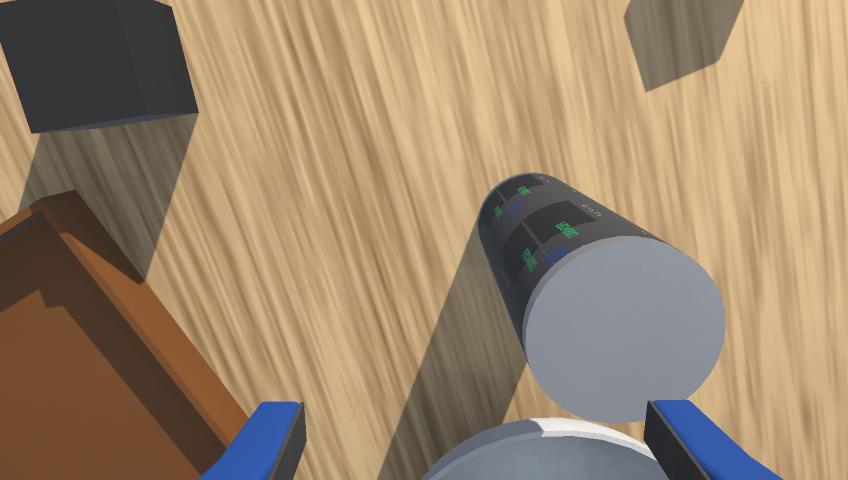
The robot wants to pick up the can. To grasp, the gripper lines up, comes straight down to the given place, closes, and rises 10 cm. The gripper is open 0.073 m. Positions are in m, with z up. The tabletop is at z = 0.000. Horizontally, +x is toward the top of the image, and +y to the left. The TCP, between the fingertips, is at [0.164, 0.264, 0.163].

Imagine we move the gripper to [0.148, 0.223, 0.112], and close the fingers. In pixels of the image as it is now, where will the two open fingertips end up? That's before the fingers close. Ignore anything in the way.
[473, 369] and [703, 368]

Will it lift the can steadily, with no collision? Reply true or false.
false
